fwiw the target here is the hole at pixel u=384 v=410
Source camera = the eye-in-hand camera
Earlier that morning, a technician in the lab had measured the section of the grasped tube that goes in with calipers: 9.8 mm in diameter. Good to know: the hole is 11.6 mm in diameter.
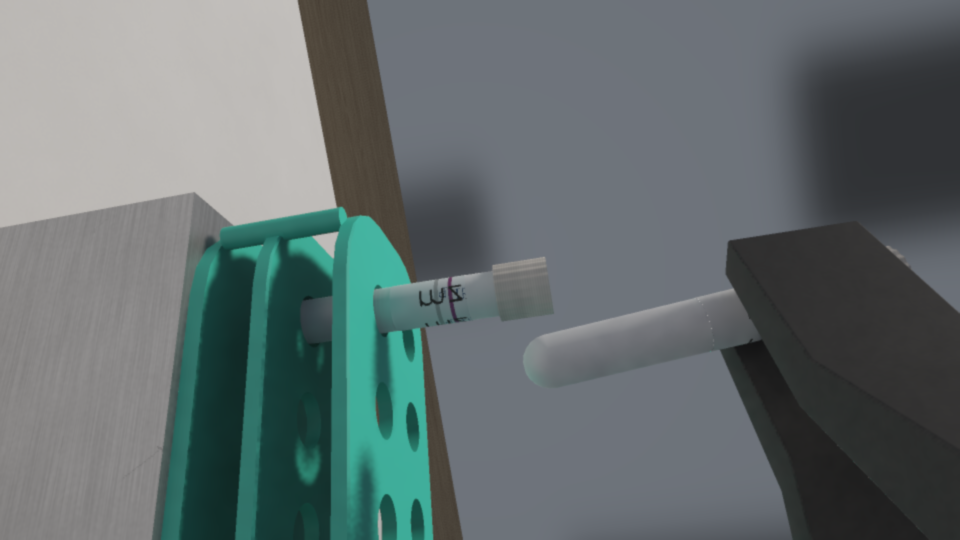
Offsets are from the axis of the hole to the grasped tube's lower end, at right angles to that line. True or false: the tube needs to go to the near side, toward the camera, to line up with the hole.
False

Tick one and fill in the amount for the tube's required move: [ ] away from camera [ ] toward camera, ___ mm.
Away from camera, 10.4 mm

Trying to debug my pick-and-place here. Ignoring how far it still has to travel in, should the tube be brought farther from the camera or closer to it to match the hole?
Farther

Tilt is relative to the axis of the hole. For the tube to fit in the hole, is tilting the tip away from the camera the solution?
Yes

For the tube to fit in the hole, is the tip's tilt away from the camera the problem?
No

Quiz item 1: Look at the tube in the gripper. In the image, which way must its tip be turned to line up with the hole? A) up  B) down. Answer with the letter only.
A

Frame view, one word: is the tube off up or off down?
up

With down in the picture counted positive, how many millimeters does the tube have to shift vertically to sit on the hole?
4.6 mm
